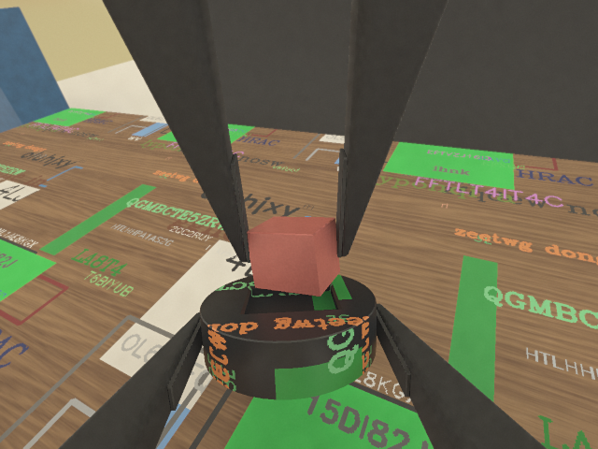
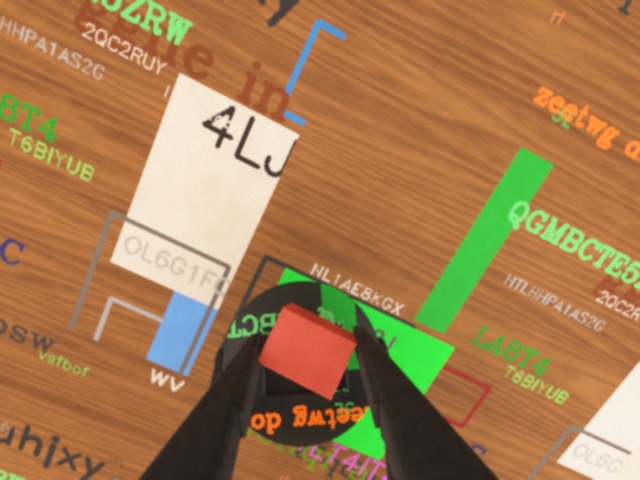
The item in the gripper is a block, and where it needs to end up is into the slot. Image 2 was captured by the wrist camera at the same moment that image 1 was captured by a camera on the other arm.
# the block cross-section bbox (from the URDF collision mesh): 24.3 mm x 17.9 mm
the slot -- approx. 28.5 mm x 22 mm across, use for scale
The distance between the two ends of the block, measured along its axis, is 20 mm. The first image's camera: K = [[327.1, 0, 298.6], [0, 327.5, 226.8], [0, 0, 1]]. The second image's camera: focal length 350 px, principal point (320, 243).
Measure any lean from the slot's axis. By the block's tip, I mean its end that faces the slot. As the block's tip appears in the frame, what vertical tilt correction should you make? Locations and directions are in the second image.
Tip tilted down
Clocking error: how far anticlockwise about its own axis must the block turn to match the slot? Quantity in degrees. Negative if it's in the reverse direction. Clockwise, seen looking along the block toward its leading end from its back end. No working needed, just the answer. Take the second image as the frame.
29
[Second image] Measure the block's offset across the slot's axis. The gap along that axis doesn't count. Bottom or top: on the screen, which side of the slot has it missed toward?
top
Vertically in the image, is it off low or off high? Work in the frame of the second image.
High
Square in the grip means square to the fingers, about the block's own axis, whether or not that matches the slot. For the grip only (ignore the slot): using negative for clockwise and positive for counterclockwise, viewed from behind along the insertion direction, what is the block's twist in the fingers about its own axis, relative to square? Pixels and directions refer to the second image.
-29°
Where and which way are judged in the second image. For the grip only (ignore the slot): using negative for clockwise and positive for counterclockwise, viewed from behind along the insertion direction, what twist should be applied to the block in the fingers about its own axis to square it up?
29°
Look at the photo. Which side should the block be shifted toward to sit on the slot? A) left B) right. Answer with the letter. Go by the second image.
A
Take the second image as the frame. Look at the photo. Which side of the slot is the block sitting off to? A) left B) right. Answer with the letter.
B
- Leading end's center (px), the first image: (298, 280)
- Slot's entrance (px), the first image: (291, 296)
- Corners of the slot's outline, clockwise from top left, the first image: (251, 286), (329, 282), (339, 308), (243, 313)
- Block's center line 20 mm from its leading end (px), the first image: (291, 225)
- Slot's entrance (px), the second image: (304, 358)
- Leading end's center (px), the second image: (311, 341)
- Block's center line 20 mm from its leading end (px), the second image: (306, 352)
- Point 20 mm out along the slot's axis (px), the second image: (304, 365)
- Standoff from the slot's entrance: 3.3 mm
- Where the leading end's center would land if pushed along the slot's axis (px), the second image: (311, 340)
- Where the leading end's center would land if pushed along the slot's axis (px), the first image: (298, 289)
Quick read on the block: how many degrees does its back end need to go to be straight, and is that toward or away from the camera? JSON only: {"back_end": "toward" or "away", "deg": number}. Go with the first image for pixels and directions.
{"back_end": "away", "deg": 6}
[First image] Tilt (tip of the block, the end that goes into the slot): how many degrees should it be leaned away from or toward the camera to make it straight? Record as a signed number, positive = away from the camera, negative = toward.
-6°
